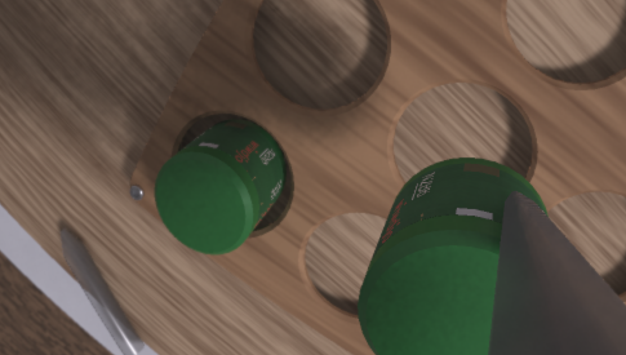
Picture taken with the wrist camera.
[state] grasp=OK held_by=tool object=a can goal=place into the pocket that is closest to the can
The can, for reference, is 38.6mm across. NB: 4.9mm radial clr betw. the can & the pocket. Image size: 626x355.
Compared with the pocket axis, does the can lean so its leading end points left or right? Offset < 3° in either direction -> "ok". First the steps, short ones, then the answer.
Leading end at (469, 229)
30 mm back along its center line: (460, 299)
If it were straight, that would be at (460, 299)
The difference has a component of 0.0 px right
At about 5.06 px/mm, that's 0.0 / 5.06 = 0.0 mm
Its rear end leans asin(0.0 / 30) = 0° that way
Final answer: ok

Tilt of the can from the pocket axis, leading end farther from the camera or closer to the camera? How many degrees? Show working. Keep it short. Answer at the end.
Leading end at (469, 229)
30 mm back along its center line: (460, 299)
If it were straight, that would be at (460, 299)
The difference has a component of 0.0 px closer to the camera
At about 4.16 px/mm, that's 0.0 / 4.16 = 0.0 mm
Its rear end leans asin(0.0 / 30) = 0° that way
Final answer: 0°

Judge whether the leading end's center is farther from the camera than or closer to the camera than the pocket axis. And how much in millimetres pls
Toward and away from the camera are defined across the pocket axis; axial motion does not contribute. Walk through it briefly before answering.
Leading end at (469, 229), pocket at (461, 152)
Gap along the axis ≈ 65.2 mm
Pushed straight in, it lands at (480, 139)
Its miss has a component of 15.9 px closer to the camera
Scale that way ≈ 2.77 px/mm
Offset = 15.9 / 2.77 = 5.7 mm
Final answer: closer, 5.7 mm
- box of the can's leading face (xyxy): [398, 162, 541, 289]
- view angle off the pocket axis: 21°
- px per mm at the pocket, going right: 2.9
